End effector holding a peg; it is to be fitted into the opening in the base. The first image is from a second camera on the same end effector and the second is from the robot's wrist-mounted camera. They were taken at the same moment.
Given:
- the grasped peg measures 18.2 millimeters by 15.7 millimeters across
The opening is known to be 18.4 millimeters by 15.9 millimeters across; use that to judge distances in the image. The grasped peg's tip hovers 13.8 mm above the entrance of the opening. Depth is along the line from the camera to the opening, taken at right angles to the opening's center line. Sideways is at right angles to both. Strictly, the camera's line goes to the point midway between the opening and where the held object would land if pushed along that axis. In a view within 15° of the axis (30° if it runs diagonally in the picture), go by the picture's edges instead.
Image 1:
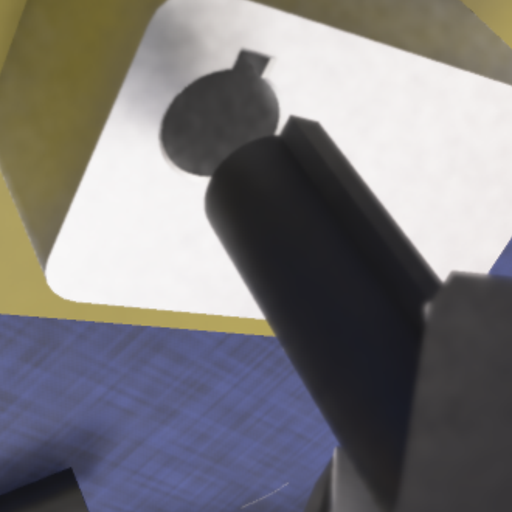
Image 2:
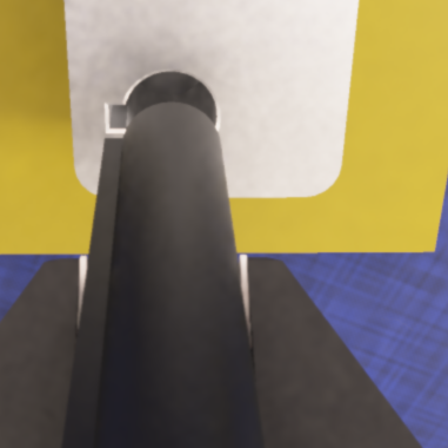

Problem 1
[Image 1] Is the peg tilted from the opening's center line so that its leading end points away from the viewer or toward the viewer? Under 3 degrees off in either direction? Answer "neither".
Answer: neither
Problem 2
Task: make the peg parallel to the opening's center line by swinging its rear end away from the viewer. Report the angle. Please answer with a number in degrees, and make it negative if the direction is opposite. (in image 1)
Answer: 0
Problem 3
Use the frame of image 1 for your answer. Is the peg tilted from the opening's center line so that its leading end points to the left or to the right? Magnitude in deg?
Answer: 0 degrees
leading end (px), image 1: [266, 190]
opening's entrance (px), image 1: [223, 127]
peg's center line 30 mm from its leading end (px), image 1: [380, 360]
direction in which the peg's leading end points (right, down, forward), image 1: [-0.46, -0.64, 0.61]
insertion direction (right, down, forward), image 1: [-0.46, -0.64, 0.61]
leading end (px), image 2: [171, 150]
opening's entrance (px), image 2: [170, 118]
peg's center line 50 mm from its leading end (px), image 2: [175, 333]
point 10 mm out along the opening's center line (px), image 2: [171, 140]
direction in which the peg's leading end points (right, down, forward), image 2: [-0.02, -0.52, 0.86]
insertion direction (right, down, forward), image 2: [-0.02, -0.51, 0.86]
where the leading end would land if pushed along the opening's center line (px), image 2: [170, 117]
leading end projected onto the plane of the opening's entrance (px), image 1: [224, 127]
